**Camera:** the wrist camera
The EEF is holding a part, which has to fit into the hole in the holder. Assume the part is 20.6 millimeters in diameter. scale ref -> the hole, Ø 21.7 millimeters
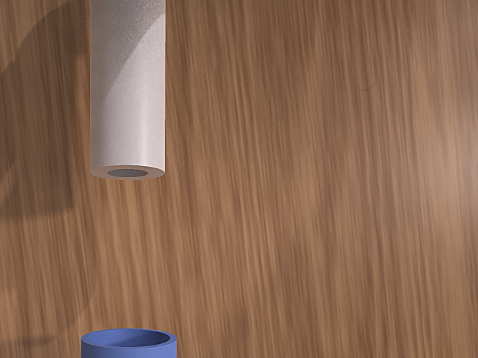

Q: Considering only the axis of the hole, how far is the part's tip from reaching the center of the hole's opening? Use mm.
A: 44 mm
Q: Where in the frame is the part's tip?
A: (127, 173)
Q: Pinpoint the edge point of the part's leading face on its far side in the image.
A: (127, 180)
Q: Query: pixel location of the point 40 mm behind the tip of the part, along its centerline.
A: (127, 26)
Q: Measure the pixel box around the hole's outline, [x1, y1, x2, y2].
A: [87, 329, 170, 346]
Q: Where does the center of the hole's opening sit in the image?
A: (128, 337)
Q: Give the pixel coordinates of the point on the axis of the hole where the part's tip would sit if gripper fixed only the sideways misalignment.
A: (129, 168)
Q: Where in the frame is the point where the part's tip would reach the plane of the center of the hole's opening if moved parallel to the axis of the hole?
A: (127, 332)
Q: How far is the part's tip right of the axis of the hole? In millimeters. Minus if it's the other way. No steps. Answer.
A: 0
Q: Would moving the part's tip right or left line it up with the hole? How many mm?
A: 0 mm
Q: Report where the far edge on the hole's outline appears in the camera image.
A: (128, 329)
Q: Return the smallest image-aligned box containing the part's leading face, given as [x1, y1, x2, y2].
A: [90, 165, 164, 180]
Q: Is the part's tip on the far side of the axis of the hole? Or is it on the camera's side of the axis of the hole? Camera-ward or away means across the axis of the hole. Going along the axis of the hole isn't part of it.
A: Far side
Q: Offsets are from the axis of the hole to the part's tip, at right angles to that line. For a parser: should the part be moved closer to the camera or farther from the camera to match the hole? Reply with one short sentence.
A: It should be moved closer to the camera.
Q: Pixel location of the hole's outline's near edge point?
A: (129, 346)
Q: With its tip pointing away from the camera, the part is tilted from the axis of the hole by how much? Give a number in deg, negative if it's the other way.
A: 0
